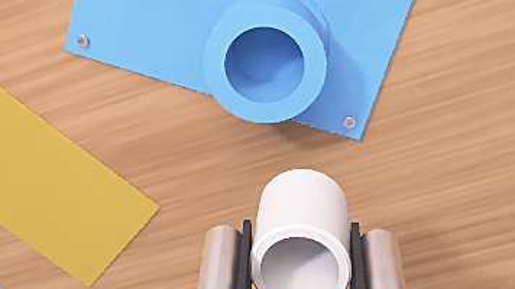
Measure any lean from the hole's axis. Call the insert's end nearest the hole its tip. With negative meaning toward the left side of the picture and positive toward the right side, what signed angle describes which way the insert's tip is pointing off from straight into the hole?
+2°
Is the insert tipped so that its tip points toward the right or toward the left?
Its tip points toward the right.
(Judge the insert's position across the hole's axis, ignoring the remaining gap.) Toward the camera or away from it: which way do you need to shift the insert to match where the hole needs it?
Toward
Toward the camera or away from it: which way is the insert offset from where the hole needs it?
Away
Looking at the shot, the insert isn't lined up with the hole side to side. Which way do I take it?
Left
